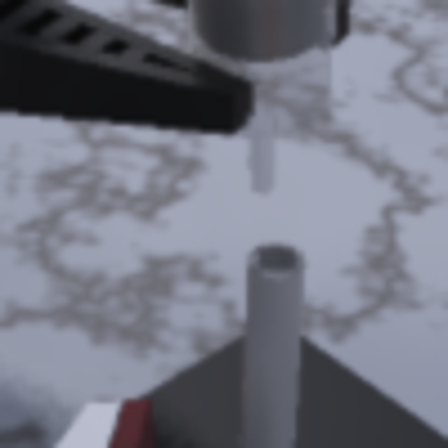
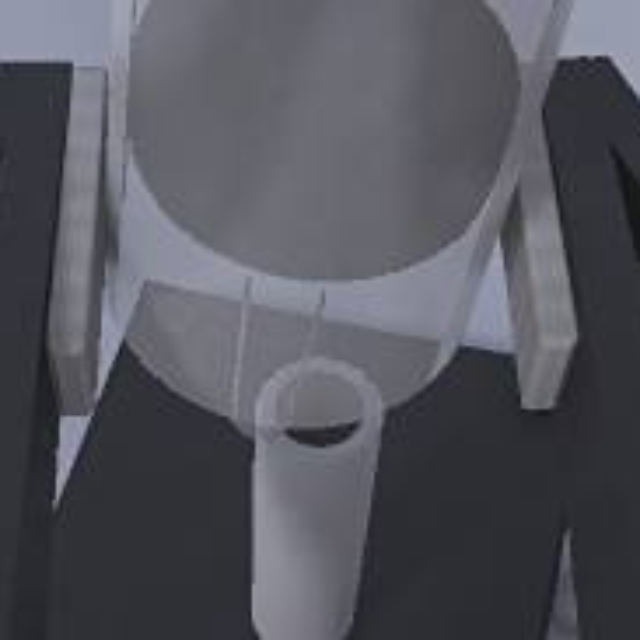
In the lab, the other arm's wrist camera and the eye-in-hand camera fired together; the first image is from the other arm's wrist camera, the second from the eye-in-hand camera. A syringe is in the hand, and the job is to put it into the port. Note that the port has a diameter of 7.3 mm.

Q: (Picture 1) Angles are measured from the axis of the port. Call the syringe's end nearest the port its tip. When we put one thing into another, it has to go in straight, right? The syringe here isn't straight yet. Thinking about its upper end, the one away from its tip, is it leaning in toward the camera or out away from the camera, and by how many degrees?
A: In toward the camera, 4 degrees.

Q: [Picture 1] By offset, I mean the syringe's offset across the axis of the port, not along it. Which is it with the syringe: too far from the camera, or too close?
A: Too far from the camera, 7.3 mm.

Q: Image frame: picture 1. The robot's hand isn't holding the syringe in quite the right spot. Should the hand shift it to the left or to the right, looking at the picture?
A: It should shift it to the right.

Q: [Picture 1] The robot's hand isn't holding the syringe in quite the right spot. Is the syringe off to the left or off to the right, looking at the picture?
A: It's off to the left.

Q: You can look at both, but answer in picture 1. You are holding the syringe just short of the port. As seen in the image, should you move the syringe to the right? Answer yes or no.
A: Yes

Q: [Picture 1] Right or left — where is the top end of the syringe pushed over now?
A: It is pushed over to the left.

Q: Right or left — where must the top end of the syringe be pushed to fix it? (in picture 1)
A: It must be pushed to the right.
